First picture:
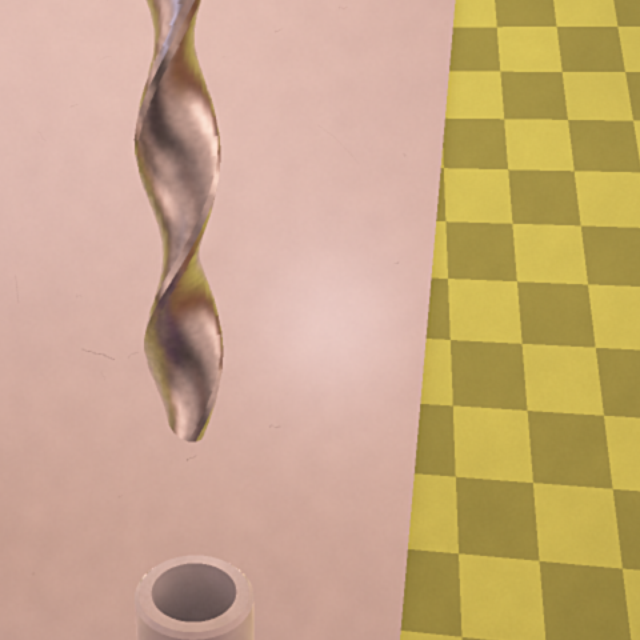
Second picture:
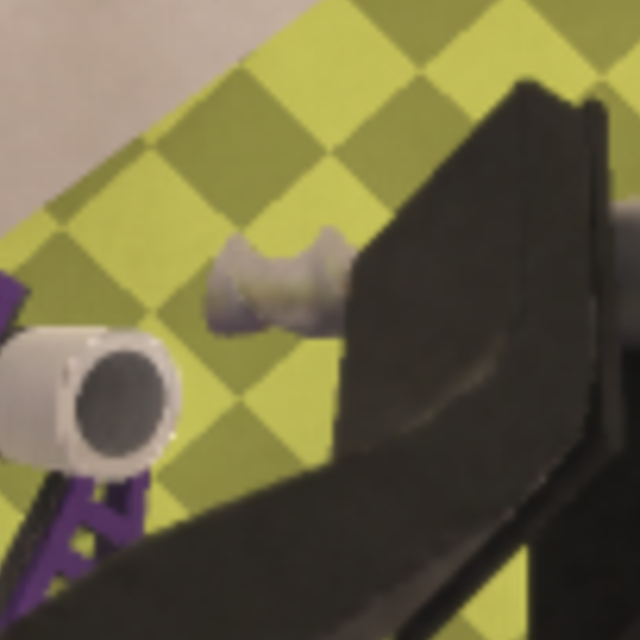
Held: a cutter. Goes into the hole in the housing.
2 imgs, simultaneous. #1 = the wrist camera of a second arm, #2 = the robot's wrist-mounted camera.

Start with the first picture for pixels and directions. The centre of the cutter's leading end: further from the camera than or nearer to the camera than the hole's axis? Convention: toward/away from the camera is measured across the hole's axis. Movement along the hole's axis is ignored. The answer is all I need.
Further

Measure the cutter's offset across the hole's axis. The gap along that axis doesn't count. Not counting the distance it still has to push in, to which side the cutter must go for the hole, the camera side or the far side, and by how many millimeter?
To the camera side, 9.1 mm.

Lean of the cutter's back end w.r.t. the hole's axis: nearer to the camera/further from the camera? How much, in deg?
0.0°
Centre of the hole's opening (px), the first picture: (193, 591)
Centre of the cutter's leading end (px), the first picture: (185, 423)
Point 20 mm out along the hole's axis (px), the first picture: (188, 384)
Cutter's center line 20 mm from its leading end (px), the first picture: (179, 215)
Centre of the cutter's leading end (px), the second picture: (227, 284)
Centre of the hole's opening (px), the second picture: (120, 403)
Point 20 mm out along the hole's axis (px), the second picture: (211, 412)
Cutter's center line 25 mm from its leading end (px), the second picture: (361, 280)
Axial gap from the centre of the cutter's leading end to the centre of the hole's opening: 11.5 mm
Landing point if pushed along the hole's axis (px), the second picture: (176, 286)
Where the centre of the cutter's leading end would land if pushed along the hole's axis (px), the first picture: (188, 526)
